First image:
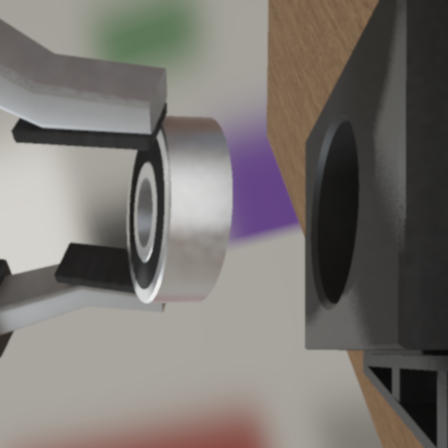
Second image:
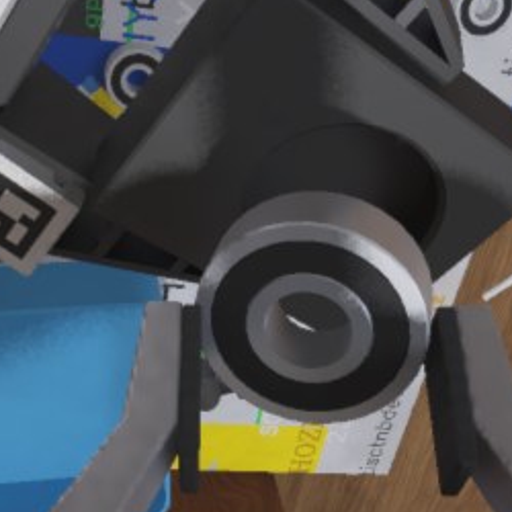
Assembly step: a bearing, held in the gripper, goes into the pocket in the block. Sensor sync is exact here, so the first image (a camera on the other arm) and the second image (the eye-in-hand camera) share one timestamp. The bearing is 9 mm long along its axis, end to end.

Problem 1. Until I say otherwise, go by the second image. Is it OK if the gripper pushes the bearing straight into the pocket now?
No. Tilt the bearing's back end 11° to the right and 15° further from the camera, pivoting on its leading end. Shift the bearing 4.2 mm to the right and 4.9 mm further from the camera. Then push it straight in.
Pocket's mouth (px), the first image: (330, 216)
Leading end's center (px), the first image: (197, 213)
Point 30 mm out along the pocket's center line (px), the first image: (144, 223)
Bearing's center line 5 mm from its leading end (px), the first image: (166, 213)
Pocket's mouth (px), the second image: (339, 214)
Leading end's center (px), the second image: (318, 295)
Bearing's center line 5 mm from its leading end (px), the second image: (312, 315)
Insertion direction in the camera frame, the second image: [0.00, -0.74, 0.67]
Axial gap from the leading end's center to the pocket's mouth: 21.0 mm
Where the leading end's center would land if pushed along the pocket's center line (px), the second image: (306, 192)
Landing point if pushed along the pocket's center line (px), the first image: (341, 207)
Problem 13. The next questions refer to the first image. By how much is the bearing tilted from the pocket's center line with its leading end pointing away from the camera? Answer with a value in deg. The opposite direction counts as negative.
19
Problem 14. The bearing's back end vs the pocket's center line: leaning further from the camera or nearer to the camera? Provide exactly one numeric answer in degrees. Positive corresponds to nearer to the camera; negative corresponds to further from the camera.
19
